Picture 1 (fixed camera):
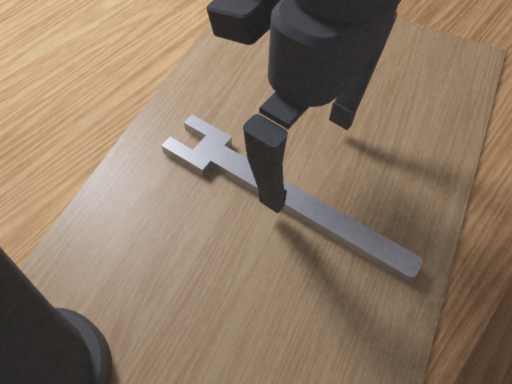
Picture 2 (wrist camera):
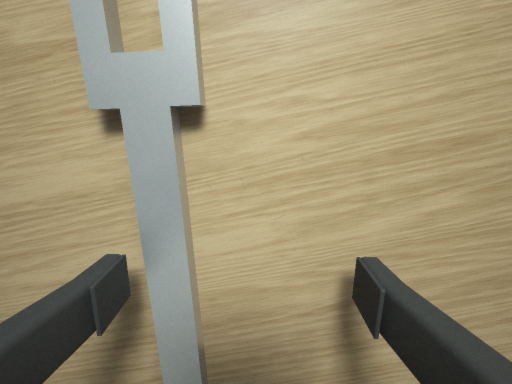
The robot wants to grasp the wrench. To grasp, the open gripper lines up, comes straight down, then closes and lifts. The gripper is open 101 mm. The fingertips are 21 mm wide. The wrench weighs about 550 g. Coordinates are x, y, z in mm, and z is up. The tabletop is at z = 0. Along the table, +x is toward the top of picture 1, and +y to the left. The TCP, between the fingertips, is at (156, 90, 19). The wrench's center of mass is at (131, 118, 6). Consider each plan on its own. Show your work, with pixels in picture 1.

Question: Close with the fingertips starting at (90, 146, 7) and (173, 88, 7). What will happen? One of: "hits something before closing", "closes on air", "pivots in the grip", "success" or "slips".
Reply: Open fingertips: (243, 232) and (306, 152)
Their height above the table: 7 mm
Way in: clear.
The fingers overlap it by 6 mm from their tips.
Width at the pads: 20 mm
Once gripped, the pads press on it head-on.
Weight: about 550 g
Center of mass: (276, 190), 0 mm horizontally from the middle of where it's gripped
The pads can hold that.
Answer: success

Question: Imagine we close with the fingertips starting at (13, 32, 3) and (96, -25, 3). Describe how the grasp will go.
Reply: Open fingertips: (391, 326) and (443, 229)
Their height above the table: 3 mm
Way in: clear.
The fingers overlap it by 9 mm from their tips.
Width at the pads: 20 mm
Once gripped, the pads press on it head-on.
Weight: about 550 g
Center of mass: (276, 190), 132 mm horizontally from the middle of where it's gripped
That's more twist than the pads can resist.
Answer: It swings in the fingers, since they grip too far from its center of mass.

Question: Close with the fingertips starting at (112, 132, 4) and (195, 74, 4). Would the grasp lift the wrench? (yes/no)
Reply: Open fingertips: (260, 210) and (320, 135)
Their height above the table: 4 mm
Way in: clear.
The fingers overlap it by 8 mm from their tips.
Width at the pads: 20 mm
Once gripped, the pads press on it head-on.
Weight: about 550 g
Center of mass: (276, 190), 1 mm horizontally from the middle of where it's gripped
The pads can hold that.
Answer: yes
